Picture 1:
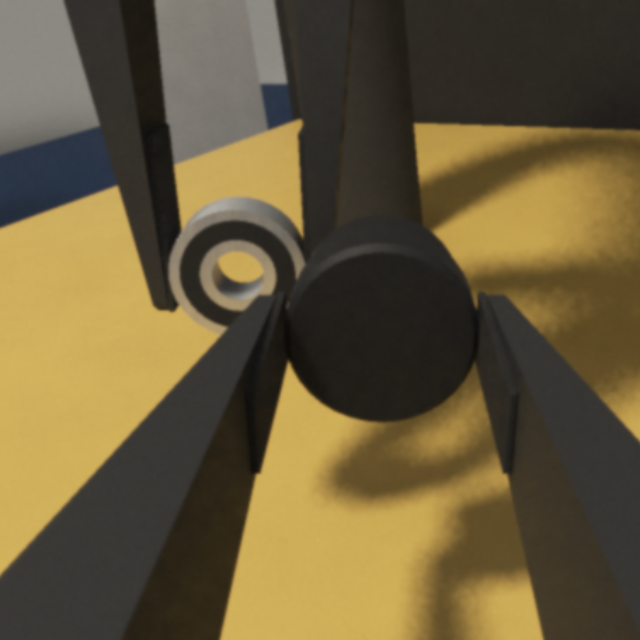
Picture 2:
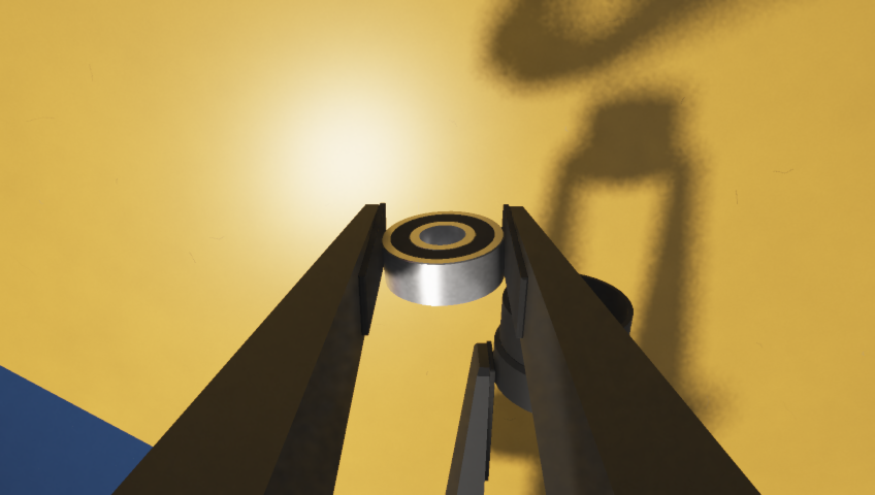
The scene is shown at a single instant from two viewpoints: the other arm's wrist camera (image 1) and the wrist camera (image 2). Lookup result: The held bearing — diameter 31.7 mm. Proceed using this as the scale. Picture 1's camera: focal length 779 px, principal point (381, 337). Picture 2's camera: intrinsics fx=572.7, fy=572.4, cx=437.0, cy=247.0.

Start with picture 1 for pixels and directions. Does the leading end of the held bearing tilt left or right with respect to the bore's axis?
Right
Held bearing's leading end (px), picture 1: (238, 276)
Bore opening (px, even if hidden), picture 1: (381, 291)
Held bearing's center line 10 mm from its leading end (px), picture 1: (242, 261)
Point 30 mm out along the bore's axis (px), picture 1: (381, 250)
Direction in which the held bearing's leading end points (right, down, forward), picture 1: [0.07, 0.43, -0.90]
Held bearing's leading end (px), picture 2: (444, 273)
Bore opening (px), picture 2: (566, 301)
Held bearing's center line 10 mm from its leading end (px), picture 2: (442, 240)
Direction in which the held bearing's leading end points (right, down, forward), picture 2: [0.06, 0.89, 0.45]
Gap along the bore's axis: 8.4 mm
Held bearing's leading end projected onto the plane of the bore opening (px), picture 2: (444, 300)
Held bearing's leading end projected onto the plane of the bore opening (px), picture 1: (231, 288)

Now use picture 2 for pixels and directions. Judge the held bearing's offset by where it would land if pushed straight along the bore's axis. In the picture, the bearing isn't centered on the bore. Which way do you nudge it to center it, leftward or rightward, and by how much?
Rightward, 33.1 mm

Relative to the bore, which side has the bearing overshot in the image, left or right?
Left
